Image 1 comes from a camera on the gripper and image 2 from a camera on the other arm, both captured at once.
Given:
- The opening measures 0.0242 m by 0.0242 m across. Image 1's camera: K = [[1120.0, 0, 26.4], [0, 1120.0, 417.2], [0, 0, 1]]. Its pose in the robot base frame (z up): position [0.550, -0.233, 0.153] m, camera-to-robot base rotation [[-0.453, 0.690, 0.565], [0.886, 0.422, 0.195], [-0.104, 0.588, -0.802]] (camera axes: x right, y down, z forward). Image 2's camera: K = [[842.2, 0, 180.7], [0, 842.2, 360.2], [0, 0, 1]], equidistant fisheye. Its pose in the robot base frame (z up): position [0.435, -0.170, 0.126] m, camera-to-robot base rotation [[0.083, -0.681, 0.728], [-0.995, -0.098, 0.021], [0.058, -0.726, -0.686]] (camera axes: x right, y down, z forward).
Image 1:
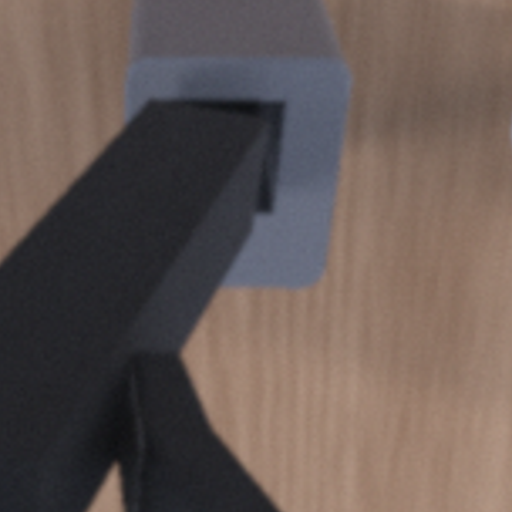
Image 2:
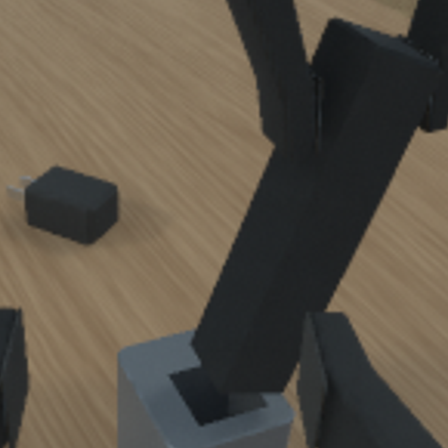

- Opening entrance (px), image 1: (218, 158)
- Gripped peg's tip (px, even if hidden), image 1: (204, 163)
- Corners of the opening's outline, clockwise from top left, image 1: (160, 99), (286, 100), (273, 214), (156, 212)
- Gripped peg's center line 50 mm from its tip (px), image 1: (114, 285)
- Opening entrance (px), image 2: (217, 389)
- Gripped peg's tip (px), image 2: (234, 371)
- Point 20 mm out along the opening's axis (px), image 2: (223, 343)
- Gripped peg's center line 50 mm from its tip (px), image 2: (299, 234)
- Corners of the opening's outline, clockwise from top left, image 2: (167, 374), (234, 356), (269, 405), (199, 426)
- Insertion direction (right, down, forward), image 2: [-0.06, 0.73, 0.69]
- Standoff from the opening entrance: 9.7 mm
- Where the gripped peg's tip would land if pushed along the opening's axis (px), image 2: (231, 393)
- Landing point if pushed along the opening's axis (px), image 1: (203, 143)
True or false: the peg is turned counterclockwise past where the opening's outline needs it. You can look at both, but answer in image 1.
False
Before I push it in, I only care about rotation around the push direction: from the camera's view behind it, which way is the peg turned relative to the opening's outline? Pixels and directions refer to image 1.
Clockwise
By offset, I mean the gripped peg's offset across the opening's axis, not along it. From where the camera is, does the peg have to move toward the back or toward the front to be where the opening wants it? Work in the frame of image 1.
back
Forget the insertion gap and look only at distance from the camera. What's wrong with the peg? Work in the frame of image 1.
Too close to the camera.
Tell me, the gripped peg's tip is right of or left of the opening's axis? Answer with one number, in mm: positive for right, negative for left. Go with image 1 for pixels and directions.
-2.9
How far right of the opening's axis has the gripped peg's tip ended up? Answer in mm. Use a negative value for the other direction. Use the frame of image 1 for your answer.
-2.9
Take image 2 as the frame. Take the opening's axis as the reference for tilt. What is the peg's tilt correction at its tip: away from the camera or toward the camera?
The tip needs 10.1° away from the camera.
